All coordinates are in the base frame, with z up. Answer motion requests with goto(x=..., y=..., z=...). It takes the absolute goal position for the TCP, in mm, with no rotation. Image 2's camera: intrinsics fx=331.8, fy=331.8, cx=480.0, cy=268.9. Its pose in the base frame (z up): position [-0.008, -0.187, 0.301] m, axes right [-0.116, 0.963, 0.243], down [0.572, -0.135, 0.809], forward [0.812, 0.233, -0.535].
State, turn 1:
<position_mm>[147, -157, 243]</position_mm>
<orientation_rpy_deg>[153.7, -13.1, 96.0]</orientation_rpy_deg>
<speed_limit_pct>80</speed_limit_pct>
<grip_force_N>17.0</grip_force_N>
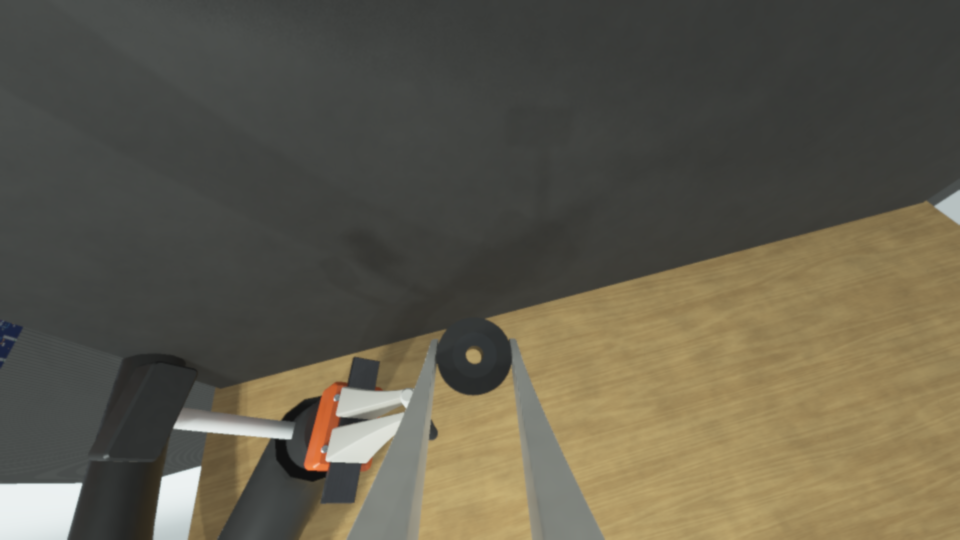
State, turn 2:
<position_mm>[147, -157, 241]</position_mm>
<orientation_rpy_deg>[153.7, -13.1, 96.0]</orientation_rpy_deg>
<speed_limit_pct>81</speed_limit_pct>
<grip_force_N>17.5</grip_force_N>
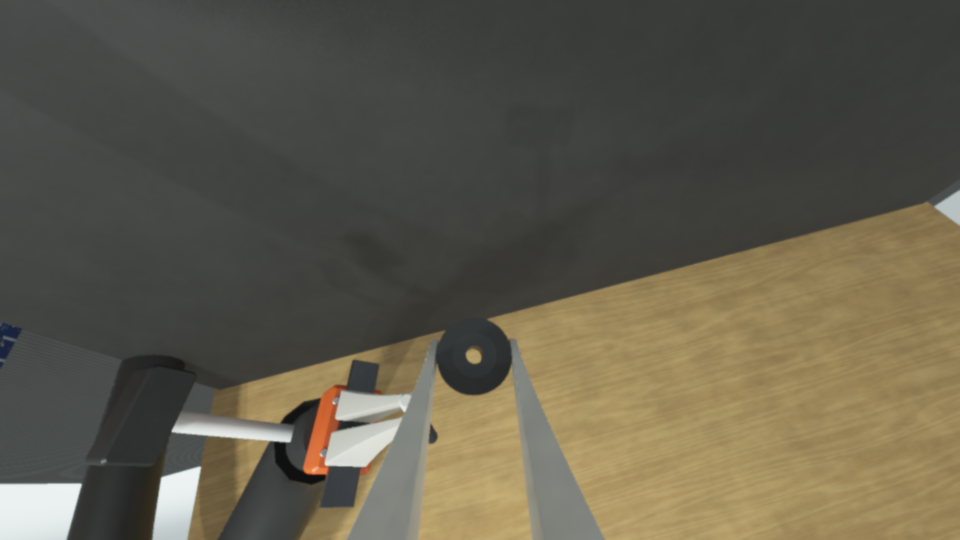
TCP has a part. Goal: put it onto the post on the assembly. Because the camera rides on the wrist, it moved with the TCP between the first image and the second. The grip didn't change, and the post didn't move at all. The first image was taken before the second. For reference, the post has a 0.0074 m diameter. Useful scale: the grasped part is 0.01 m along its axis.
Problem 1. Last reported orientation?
[153.7, -13.1, 96.0]
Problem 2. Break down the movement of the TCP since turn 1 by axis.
[0, 0, -2]
